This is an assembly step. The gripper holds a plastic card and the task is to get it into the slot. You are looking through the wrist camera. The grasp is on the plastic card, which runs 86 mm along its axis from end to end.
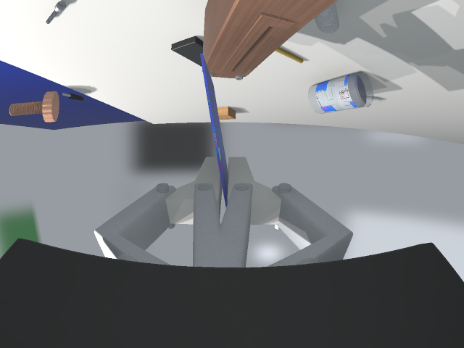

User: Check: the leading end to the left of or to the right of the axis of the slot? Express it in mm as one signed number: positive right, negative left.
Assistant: -19.7
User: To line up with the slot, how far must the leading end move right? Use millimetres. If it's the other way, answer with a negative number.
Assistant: 19.7
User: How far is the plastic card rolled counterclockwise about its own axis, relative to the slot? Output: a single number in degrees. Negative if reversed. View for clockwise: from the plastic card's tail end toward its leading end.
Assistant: 16
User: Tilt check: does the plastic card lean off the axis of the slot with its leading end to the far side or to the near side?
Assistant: near side
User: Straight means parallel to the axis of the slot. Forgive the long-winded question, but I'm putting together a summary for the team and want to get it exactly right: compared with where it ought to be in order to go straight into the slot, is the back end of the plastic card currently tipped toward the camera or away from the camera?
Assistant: Away
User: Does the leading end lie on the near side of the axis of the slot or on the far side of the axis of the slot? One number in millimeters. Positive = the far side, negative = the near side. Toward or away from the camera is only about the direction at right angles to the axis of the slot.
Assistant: -4.4
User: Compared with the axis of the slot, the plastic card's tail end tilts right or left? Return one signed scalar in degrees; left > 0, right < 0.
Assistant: -9
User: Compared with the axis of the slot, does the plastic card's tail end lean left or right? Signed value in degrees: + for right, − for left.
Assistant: 9
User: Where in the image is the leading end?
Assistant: (208, 72)
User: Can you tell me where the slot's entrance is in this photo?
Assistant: (248, 53)
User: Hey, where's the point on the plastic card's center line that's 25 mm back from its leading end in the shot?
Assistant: (216, 122)
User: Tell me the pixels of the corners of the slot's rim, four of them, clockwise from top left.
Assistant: (269, 26), (274, 27), (234, 71), (231, 71)
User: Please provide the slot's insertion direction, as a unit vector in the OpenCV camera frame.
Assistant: [0.00, -1.00, -0.09]
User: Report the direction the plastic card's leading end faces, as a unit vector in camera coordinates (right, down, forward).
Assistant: [-0.16, -0.97, -0.19]
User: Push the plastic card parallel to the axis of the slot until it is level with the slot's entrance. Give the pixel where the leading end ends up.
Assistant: (209, 49)
